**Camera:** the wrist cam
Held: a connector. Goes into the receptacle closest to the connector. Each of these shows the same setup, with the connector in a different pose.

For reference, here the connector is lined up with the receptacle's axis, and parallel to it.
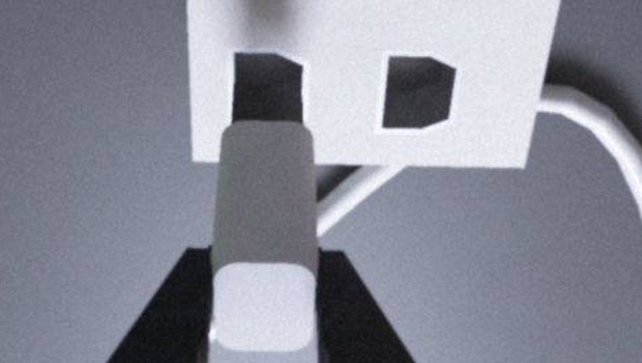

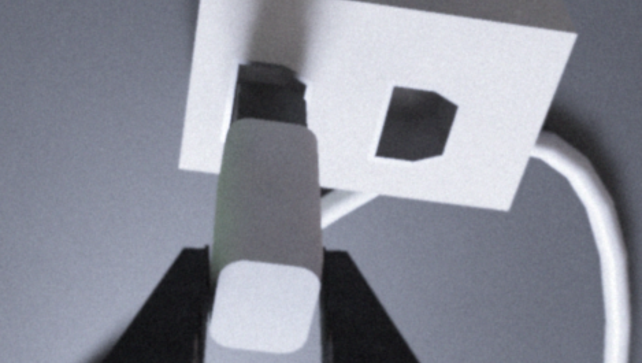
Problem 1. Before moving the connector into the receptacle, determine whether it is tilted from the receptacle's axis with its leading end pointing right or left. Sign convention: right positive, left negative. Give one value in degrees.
0
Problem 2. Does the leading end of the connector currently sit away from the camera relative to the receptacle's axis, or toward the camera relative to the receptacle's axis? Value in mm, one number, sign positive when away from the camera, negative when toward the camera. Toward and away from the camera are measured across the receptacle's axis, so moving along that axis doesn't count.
0.0
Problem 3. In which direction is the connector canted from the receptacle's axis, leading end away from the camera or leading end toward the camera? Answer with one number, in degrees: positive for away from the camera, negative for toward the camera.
0
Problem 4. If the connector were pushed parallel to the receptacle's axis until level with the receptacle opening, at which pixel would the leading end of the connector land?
(267, 106)

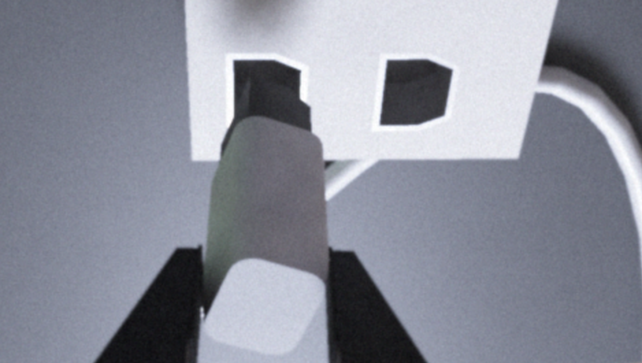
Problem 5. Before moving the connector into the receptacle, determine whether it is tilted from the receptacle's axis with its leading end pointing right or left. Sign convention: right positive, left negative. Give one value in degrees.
2
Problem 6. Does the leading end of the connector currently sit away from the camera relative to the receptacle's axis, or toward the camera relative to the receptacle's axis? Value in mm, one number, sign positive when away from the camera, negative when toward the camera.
-2.3
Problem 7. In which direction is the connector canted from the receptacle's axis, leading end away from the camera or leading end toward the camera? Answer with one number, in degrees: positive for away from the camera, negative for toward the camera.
6
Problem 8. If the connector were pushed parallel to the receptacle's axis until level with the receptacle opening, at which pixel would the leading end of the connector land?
(266, 84)

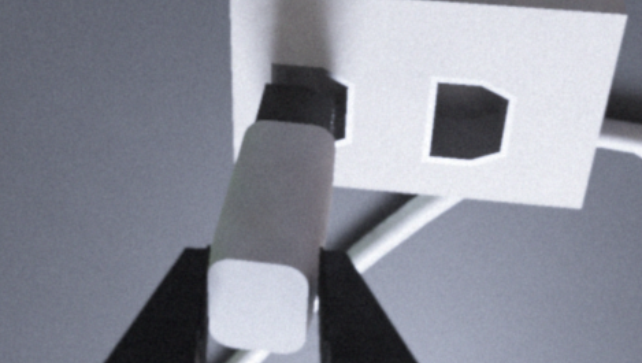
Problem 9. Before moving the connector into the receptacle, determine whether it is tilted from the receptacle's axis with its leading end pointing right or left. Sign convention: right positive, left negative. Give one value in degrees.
0
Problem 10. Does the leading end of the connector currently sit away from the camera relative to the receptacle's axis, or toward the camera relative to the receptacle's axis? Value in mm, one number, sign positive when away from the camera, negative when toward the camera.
1.2
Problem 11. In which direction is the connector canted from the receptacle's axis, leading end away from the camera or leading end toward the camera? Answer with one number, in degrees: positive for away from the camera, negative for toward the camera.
0
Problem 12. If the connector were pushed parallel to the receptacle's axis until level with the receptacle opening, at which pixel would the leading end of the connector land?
(301, 113)

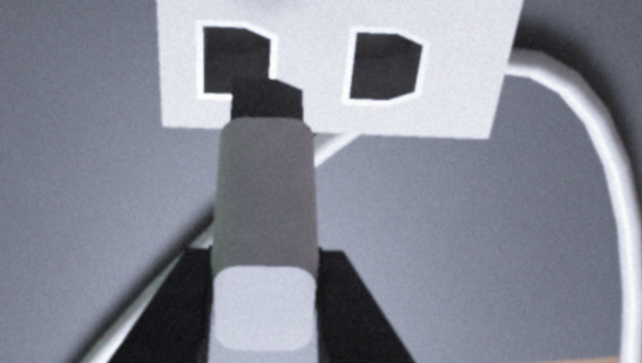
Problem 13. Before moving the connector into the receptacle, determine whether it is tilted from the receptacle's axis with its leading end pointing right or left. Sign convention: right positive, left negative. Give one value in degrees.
0
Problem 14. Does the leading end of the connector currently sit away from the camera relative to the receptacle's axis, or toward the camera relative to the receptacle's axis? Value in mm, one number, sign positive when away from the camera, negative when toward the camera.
0.0
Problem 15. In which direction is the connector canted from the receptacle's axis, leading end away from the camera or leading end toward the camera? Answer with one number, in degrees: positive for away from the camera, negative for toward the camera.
4
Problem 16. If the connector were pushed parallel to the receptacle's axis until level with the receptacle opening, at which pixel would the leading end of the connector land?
(268, 63)

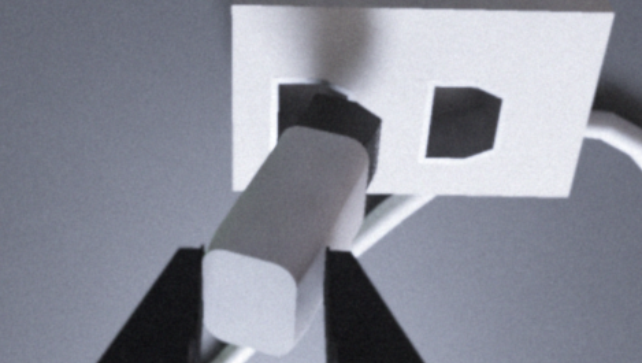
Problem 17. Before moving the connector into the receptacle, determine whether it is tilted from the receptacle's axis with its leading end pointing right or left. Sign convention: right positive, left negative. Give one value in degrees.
20
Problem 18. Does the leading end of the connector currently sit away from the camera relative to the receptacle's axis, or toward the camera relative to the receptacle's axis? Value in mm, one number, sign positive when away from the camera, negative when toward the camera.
-0.6
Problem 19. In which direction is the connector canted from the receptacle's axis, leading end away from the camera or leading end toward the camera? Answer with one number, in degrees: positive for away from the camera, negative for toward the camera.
5
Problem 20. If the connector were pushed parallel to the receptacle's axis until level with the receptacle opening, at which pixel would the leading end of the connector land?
(345, 116)

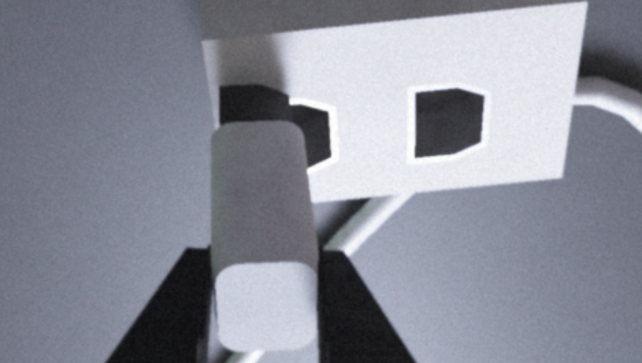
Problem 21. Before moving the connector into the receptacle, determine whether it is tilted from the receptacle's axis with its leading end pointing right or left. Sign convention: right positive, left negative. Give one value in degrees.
0
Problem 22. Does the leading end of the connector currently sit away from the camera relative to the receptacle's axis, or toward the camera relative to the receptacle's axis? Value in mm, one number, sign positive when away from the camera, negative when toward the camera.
-6.5
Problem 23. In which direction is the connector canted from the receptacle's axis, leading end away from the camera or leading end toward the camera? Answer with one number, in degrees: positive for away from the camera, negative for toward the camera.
5
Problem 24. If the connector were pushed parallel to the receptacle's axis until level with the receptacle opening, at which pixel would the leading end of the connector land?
(254, 117)

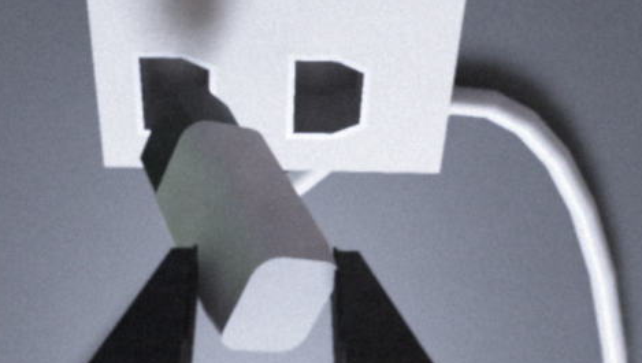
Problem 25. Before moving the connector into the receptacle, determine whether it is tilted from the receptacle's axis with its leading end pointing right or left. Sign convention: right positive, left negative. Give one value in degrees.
-21
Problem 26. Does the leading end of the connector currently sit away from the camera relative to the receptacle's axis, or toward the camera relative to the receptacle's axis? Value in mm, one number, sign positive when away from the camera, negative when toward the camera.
-0.7
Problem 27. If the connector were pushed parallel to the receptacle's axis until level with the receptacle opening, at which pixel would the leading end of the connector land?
(189, 94)
